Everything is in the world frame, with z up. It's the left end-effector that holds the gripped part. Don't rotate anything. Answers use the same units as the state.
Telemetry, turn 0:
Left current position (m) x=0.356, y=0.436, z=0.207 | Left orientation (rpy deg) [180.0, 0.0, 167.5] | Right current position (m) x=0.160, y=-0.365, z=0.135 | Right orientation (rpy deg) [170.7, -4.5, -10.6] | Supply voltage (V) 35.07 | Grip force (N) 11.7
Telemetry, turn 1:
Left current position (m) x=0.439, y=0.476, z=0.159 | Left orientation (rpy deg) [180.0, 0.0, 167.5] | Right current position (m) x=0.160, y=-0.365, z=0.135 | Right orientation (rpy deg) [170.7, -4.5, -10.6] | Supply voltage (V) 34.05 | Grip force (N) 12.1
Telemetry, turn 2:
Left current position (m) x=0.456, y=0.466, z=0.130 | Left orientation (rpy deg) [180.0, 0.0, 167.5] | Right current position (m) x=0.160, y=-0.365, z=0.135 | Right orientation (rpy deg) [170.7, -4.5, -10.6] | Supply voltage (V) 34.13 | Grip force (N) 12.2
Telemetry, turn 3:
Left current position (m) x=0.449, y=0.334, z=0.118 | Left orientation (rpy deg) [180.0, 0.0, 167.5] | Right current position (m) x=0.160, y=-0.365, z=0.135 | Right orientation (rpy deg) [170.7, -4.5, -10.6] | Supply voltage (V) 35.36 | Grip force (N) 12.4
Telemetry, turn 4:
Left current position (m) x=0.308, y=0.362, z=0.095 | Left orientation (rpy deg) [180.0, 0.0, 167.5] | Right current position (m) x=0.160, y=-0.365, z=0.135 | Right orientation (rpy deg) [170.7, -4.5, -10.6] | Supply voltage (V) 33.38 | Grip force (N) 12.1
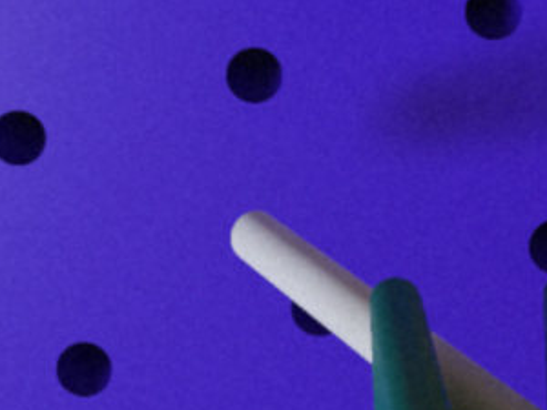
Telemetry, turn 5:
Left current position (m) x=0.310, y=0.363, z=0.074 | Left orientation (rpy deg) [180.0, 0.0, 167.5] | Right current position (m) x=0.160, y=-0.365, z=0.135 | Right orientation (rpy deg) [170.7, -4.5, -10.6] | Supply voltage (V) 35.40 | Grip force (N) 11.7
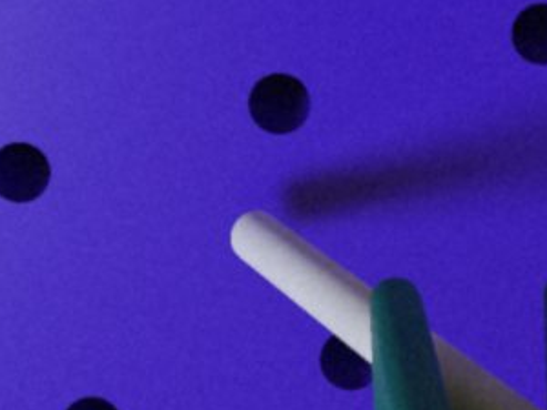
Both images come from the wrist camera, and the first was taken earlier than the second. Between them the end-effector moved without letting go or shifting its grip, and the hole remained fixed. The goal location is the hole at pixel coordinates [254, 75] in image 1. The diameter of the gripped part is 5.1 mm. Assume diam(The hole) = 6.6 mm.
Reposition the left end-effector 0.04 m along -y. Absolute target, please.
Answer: x=0.310, y=0.323, z=0.074
